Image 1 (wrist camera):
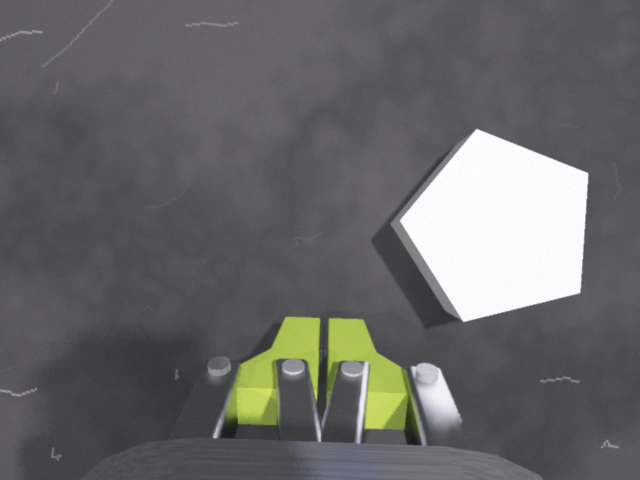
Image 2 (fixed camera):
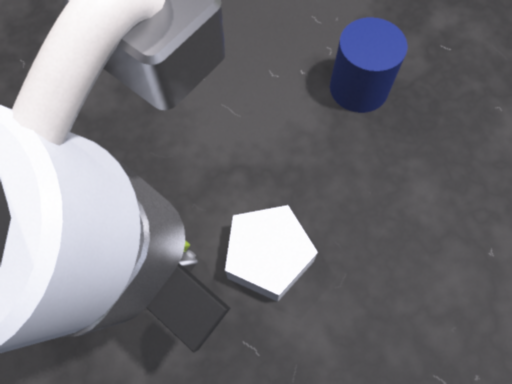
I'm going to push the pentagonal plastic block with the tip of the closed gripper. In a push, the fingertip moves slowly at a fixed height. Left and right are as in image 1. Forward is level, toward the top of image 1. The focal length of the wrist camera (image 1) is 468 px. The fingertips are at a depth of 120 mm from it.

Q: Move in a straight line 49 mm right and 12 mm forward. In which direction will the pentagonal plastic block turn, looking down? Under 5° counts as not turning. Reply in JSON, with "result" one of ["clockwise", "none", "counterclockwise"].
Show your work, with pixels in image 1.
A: The push goes from [323, 333] to [514, 285].
In image 1, it goes mostly right.
The center of mass is at [488, 228].
The push's line passes below the center of mass.
Pushing right, below the center of mass, turns it counterclockwise.
Answer: {"result": "counterclockwise"}
